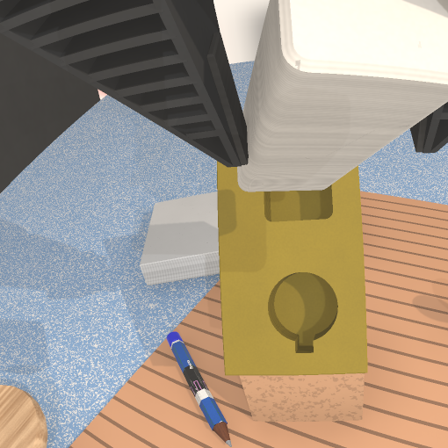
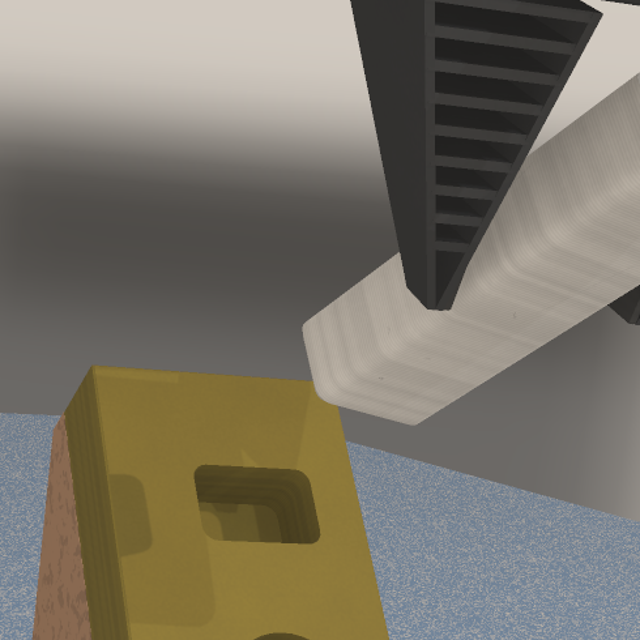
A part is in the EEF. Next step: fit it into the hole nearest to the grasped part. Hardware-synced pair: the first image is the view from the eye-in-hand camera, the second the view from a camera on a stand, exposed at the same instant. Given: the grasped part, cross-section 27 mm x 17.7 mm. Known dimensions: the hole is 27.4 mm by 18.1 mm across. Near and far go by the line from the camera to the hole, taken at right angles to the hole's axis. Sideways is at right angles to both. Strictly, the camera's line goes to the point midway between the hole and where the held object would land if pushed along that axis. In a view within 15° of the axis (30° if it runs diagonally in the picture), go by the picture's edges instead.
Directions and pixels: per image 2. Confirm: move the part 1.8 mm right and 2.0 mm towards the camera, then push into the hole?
No. Tilt the part's tail end 12° left and 12° towards the camera, pivoting on its tip. Then make that move, and slide it straight in.

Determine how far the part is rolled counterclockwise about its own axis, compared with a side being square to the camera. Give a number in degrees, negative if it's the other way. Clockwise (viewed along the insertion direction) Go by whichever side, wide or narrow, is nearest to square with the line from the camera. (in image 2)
-35
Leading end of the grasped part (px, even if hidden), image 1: (283, 162)
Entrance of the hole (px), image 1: (297, 198)
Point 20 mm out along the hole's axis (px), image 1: (292, 188)
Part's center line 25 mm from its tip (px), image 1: (300, 135)
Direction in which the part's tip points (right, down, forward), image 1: [-0.18, 0.06, 0.98]
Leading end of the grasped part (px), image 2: (357, 376)
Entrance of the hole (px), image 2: (257, 504)
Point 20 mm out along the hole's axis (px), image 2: (296, 459)
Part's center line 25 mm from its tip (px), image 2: (456, 308)
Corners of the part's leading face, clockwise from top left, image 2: (301, 328), (394, 356), (412, 424), (317, 399)
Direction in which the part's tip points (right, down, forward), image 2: [-0.54, 0.44, 0.72]
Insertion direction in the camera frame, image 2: [-0.27, 0.48, 0.84]
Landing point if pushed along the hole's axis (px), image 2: (256, 493)
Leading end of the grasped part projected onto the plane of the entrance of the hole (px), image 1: (298, 191)

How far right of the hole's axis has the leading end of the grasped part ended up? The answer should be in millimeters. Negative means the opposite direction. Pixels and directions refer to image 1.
0.1

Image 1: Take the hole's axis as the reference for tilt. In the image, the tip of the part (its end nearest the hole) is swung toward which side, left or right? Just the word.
left

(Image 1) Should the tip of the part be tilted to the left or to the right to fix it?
The tip should be tilted to the right.
